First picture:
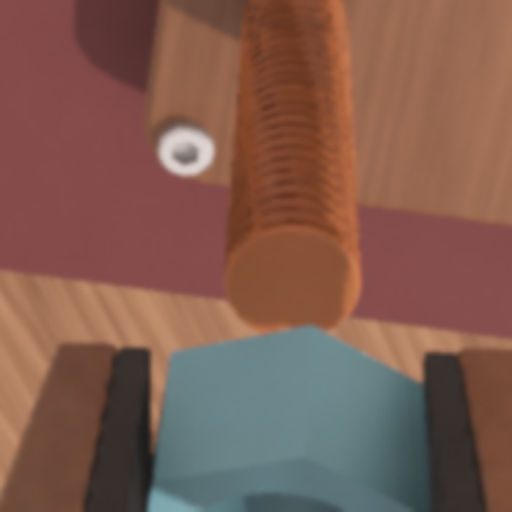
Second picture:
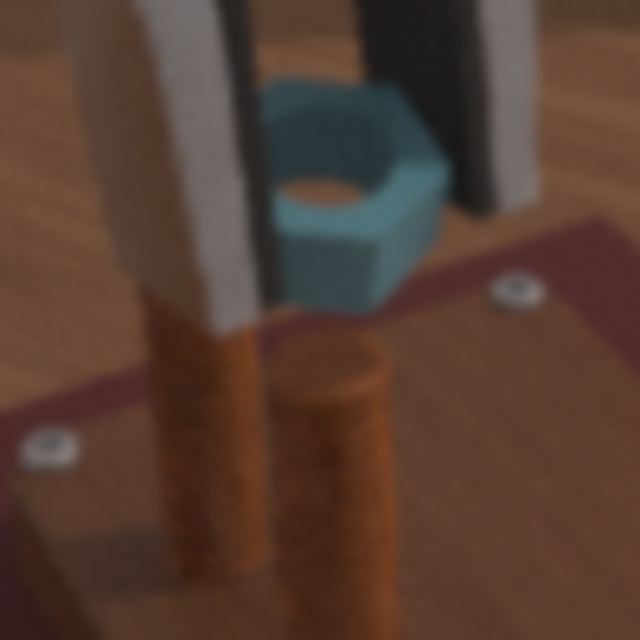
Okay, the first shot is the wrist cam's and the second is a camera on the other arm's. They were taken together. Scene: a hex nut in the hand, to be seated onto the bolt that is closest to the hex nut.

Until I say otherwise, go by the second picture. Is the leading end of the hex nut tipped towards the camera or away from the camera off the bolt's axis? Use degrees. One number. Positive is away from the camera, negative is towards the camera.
+16

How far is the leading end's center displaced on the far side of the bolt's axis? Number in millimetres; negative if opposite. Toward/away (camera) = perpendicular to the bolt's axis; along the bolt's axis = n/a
0

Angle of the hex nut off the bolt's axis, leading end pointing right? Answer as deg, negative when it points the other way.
-6
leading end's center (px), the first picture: (289, 408)
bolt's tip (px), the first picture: (292, 286)
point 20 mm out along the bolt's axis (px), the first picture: (290, 463)
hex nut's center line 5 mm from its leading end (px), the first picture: (285, 471)
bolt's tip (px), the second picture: (326, 360)
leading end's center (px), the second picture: (317, 231)
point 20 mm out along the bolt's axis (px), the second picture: (316, 180)
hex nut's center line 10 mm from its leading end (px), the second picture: (326, 156)
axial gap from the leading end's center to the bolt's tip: 15 mm
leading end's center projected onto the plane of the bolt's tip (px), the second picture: (324, 360)
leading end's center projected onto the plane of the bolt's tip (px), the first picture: (290, 285)

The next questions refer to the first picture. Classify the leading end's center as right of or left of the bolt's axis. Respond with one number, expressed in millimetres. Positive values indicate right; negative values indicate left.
0

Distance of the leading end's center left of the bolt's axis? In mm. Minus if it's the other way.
0
